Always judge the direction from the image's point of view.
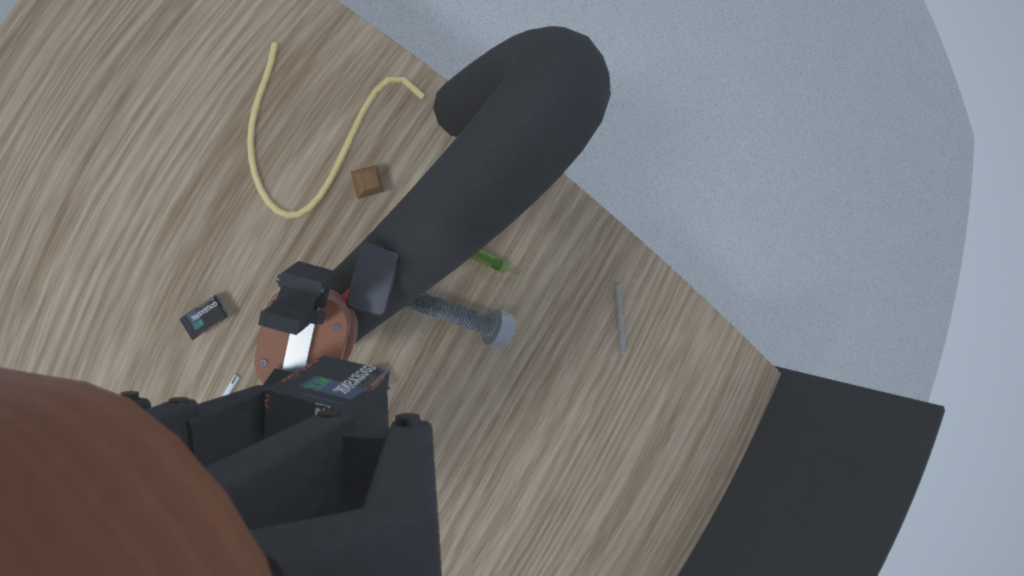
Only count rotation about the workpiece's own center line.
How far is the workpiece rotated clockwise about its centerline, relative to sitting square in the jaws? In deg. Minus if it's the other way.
+10.6
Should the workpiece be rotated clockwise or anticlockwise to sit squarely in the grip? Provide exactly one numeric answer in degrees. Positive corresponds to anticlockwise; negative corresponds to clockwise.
+10.6
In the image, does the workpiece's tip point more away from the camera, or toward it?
away
